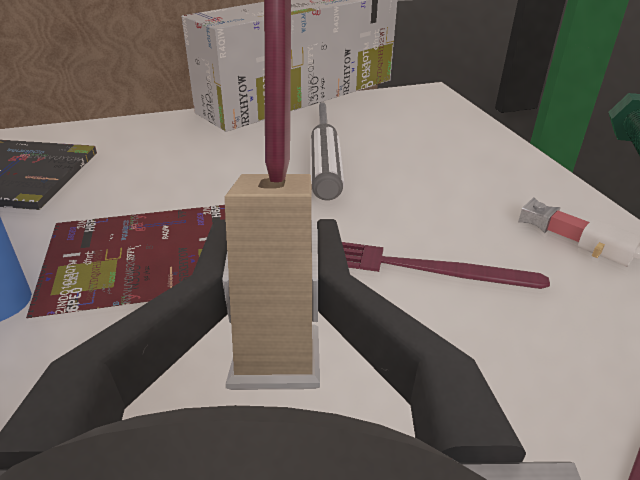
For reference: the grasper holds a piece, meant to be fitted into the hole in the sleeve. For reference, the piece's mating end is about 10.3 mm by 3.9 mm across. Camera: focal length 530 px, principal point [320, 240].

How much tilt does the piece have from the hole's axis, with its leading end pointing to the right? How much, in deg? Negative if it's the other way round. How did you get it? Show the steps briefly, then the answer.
Leading end at [277, 180]
30 mm back along its center line: [278, 18]
If it were straight, that would be at [273, 17]
The difference has a component of 4.2 px to the right
At about 5.45 px/mm, that's 4.2 / 5.45 = 0.8 mm
Its tail end leans asin(0.8 / 30) = 2° that way, so its leading end points to the left
Final answer: -2

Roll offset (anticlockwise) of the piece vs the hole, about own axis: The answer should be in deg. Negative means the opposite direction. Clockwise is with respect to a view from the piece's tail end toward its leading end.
-6

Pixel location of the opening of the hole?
[272, 182]

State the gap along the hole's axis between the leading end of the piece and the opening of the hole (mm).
0.3 mm

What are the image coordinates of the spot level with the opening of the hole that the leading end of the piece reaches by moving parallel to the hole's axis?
[277, 181]

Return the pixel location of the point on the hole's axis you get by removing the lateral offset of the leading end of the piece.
[272, 181]
